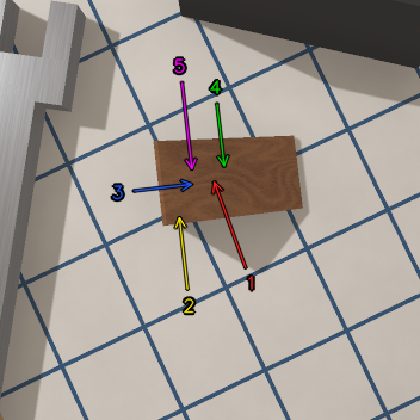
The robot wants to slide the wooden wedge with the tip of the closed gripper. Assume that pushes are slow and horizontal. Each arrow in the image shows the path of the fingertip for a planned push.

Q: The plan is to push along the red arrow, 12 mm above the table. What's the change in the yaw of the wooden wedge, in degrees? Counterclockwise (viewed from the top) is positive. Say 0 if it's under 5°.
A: 0
